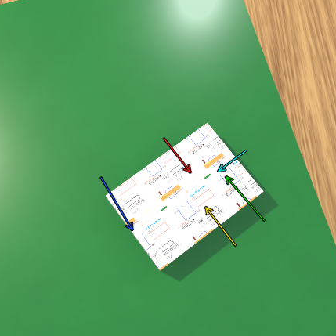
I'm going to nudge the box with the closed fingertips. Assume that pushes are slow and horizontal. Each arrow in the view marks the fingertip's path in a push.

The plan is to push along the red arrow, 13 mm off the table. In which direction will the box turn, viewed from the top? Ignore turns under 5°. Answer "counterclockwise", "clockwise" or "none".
clockwise
